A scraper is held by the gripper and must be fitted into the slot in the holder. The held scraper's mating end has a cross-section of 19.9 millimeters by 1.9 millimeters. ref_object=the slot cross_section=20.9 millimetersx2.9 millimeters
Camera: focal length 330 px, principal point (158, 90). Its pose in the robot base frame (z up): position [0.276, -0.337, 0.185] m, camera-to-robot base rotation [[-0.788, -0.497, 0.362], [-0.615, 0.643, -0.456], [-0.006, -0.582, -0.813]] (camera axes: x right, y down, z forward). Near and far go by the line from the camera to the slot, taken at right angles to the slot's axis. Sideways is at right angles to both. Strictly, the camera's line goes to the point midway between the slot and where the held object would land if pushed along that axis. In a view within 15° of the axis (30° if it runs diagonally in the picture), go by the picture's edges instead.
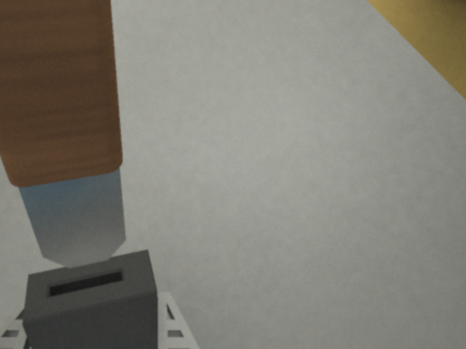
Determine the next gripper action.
Tilt the scraper's back end 5 deg away from the camera, pivoting on its tip. Shift the scraper 1.6 mm left and 5.1 mm away from the camera. Then slide it straight in.

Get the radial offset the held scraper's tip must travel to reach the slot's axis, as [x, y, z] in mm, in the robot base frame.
[5.0, -1.0, -1.9]

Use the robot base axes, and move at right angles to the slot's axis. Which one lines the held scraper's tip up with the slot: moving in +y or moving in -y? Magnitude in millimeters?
1.0 mm -y

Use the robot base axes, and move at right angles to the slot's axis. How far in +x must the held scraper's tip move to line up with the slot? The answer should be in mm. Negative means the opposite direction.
+5.0

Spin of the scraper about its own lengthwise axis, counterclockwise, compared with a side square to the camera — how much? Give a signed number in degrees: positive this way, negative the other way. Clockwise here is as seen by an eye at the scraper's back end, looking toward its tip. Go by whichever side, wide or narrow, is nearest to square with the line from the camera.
-8

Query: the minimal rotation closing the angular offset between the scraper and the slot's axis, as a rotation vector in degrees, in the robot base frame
[4, 4, 0]

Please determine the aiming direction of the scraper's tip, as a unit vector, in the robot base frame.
[-0.21, 0.28, -0.94]
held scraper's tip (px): (88, 262)
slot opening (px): (86, 282)
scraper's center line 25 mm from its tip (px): (75, 200)
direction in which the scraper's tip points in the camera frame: [0.00, 0.83, 0.56]
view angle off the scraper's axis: 30 deg
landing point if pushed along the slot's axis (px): (94, 297)
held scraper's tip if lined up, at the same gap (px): (79, 247)
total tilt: 5 deg
